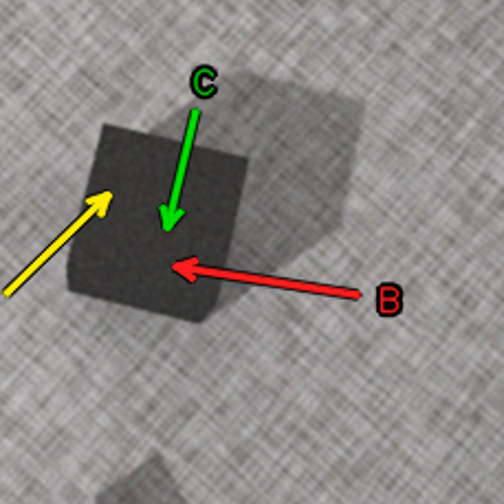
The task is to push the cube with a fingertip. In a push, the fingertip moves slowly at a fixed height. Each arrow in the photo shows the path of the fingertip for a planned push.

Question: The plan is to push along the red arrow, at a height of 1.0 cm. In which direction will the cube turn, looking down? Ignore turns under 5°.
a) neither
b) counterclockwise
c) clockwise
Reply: c
